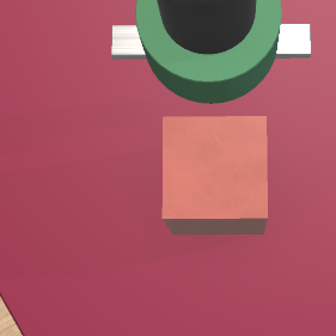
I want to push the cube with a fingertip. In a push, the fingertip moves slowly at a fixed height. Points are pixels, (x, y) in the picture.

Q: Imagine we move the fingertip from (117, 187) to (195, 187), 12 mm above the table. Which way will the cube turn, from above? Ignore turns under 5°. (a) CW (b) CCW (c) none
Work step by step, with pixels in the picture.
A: In the picture, it goes mostly right.
The center of mass is at (216, 179). Projected to the push's height, it's at (217, 186).
The push's line passes through the center of mass.
Pushing right, through the center of mass, slides it with almost no turn.
Answer: c
